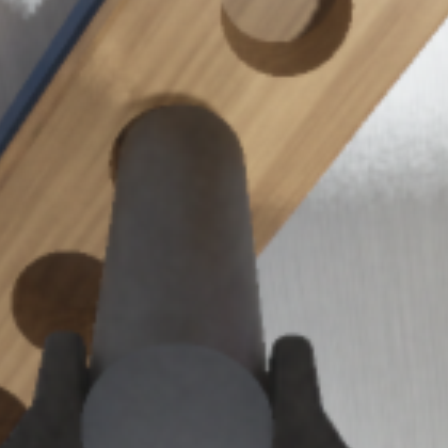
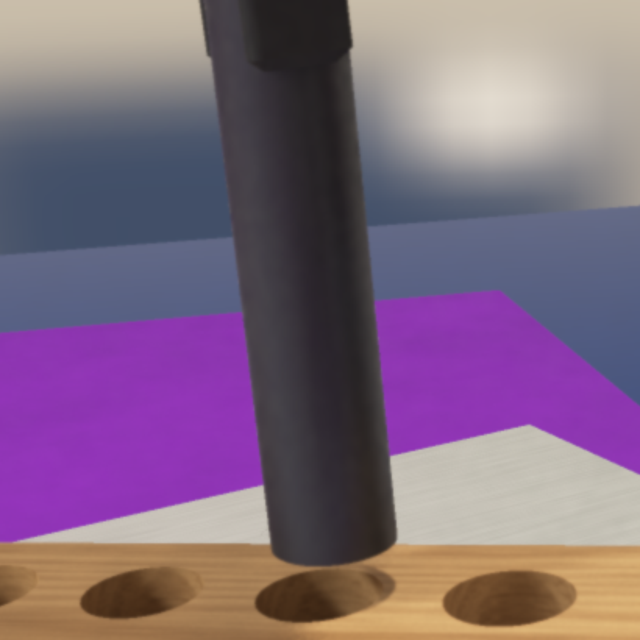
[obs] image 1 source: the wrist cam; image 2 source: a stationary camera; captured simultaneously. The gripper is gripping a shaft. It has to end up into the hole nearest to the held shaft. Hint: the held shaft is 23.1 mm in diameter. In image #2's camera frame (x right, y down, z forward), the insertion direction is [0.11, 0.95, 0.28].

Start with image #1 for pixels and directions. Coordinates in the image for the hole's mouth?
(172, 166)

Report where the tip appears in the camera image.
(182, 166)

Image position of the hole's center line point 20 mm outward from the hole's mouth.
(170, 204)

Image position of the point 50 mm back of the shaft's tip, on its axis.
(180, 273)

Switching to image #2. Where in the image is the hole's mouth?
(318, 594)

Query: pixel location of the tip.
(334, 541)

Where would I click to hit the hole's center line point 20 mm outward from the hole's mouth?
(305, 492)

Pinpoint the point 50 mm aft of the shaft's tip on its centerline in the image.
(304, 272)

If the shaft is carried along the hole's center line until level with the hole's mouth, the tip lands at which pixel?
(340, 593)

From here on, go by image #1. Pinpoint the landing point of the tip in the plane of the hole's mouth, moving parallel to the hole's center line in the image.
(182, 148)

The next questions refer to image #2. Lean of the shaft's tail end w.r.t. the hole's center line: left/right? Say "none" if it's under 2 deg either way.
none

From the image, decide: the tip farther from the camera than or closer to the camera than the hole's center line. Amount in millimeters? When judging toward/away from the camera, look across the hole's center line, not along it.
Closer, 0.9 mm

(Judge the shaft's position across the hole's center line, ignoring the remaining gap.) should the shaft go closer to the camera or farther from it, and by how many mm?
farther from the camera, 0.9 mm

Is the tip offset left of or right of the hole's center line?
Right

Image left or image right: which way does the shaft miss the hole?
Image right
